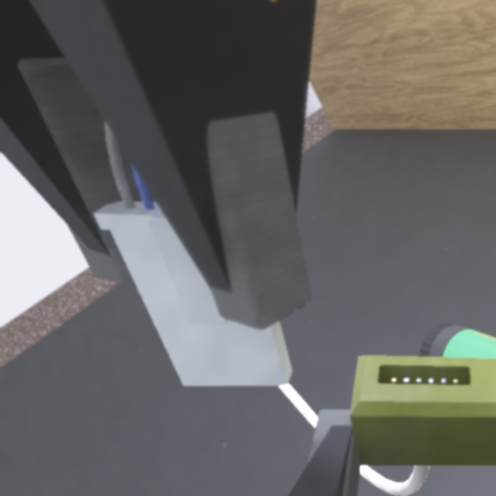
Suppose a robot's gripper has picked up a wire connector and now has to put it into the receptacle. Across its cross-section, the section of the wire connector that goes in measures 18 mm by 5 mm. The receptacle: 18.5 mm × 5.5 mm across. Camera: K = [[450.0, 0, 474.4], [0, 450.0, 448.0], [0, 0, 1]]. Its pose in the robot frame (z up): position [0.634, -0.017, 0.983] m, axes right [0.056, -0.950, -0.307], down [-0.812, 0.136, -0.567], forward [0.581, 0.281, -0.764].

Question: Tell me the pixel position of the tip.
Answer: (239, 378)
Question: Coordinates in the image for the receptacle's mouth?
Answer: (424, 374)
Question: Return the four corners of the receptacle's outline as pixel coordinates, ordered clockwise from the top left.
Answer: (379, 364), (470, 366), (471, 385), (377, 383)
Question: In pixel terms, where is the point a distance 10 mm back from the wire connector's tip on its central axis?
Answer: (222, 330)
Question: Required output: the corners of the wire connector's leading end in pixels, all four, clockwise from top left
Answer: (192, 371), (292, 370), (287, 386), (182, 387)
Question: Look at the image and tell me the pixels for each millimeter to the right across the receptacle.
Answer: 4.9
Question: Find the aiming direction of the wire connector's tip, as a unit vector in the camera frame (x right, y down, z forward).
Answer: [-0.06, 0.72, 0.69]
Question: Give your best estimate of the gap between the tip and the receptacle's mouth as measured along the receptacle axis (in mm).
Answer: 2.0 mm
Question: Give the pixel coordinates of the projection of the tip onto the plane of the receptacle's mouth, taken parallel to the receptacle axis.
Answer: (243, 386)
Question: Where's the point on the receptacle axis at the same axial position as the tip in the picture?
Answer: (424, 367)
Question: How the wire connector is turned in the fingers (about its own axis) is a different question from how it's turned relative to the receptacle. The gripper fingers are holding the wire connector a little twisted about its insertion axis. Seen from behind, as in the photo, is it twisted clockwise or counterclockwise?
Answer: Counterclockwise
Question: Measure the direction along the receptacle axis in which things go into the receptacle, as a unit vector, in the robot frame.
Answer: [-0.04, 0.38, -0.92]
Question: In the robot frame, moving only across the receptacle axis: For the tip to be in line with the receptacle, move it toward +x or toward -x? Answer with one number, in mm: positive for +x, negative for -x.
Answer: +7.8
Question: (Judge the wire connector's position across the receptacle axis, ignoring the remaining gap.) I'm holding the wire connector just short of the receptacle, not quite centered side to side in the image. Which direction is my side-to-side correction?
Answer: Rightward.
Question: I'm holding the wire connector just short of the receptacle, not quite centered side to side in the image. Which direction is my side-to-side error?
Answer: Leftward.
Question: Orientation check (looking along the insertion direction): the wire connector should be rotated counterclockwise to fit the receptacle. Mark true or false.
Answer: False
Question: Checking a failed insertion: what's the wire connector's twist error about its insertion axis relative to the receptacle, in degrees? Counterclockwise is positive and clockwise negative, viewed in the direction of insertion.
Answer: 1.8°
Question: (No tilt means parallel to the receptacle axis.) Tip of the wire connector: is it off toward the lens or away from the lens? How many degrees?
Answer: Toward the lens, 8.3°
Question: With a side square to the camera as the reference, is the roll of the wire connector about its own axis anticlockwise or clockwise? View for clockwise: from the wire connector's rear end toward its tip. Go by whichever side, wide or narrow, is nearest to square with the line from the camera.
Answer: clockwise
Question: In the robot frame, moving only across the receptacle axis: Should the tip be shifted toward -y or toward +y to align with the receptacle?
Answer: -y
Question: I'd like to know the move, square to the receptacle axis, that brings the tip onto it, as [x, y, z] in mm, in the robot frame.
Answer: [7.8, -30.7, -12.9]
